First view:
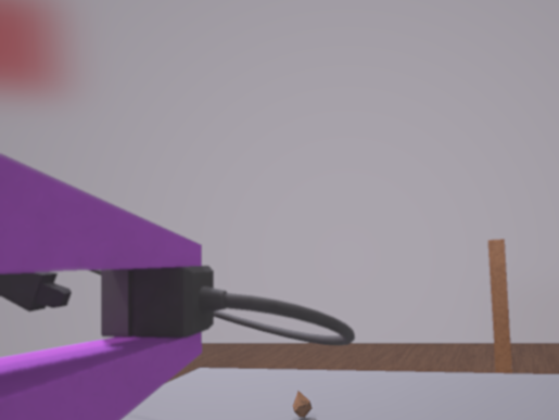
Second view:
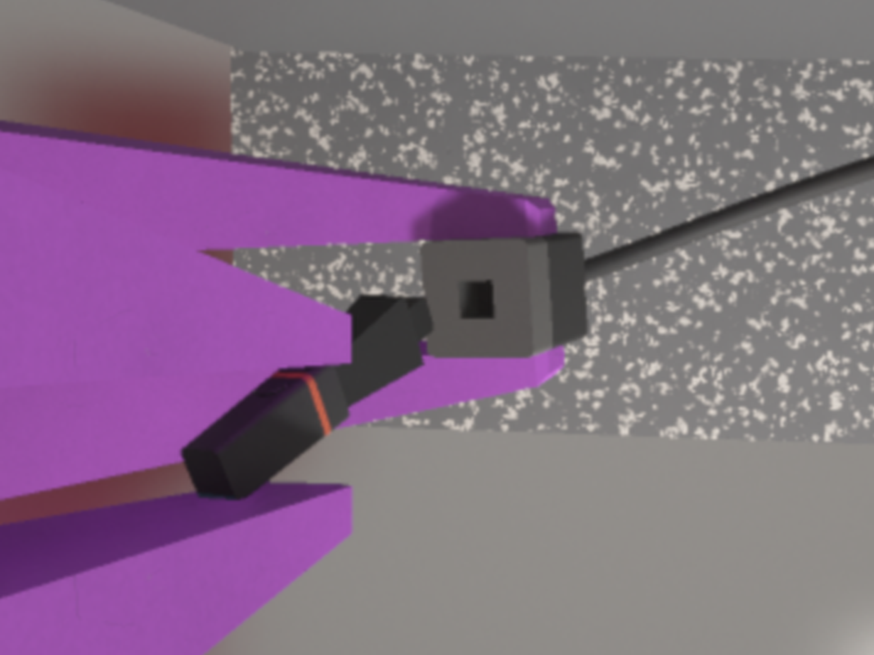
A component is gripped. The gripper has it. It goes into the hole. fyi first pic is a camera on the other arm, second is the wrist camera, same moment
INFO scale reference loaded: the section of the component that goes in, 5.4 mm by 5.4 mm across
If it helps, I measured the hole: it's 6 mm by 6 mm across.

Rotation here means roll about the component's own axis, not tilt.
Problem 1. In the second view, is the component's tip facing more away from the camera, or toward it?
Away
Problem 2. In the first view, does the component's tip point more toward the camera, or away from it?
Toward
